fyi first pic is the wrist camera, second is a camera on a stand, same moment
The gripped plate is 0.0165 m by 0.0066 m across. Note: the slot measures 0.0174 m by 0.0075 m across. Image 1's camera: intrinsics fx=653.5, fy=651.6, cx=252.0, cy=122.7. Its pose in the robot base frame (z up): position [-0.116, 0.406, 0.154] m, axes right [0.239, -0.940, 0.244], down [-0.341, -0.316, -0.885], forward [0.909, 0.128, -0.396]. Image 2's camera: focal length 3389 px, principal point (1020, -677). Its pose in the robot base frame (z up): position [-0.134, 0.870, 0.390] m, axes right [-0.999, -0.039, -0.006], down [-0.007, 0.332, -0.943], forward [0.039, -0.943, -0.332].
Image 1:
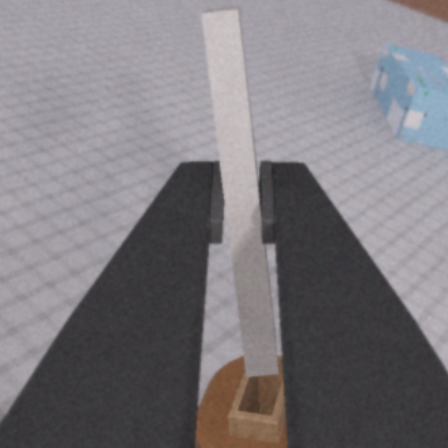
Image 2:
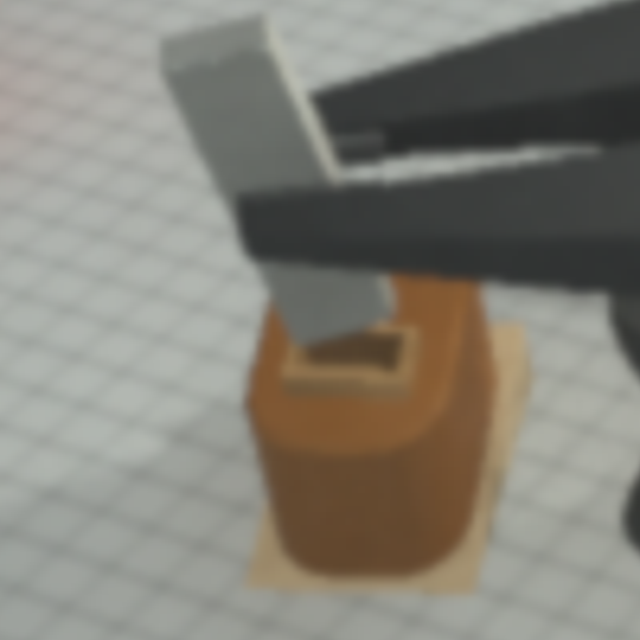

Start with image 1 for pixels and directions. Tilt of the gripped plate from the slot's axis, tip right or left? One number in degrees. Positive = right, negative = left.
4
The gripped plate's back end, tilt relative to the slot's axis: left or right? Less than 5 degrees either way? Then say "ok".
ok
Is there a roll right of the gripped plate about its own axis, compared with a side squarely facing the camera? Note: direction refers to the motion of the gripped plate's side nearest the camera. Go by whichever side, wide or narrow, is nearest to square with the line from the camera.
no
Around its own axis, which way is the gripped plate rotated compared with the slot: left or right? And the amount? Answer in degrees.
right, 14 degrees
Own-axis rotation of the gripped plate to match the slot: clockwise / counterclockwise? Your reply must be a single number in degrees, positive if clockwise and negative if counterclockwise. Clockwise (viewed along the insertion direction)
14
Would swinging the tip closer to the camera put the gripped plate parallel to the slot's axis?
no
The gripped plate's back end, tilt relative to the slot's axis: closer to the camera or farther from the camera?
farther
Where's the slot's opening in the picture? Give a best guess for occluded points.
(263, 384)
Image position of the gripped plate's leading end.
(261, 353)
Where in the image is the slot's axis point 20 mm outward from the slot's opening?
(260, 308)
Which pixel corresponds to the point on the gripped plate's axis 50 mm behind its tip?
(236, 132)
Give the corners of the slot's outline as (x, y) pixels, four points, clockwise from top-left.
(256, 356), (287, 360), (272, 415), (237, 410)
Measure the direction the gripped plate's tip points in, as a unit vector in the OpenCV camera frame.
[0.11, 0.97, 0.22]
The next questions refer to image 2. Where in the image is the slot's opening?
(349, 349)
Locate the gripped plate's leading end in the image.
(344, 317)
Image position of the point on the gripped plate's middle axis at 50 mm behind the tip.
(259, 138)
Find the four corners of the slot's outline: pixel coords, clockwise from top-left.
(301, 329), (405, 331), (397, 369), (292, 367)
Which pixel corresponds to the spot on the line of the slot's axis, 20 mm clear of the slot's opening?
(332, 272)
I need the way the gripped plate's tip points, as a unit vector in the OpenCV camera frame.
[0.13, 0.74, 0.66]
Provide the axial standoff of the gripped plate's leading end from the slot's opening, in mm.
9 mm
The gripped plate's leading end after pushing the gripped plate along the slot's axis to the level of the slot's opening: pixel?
(351, 349)
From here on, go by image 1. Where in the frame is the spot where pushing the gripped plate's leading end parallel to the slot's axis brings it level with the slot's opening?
(263, 385)
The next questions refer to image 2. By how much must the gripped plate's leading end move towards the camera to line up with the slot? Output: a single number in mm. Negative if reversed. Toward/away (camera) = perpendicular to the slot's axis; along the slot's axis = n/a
0
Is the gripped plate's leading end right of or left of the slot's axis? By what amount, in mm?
0 mm
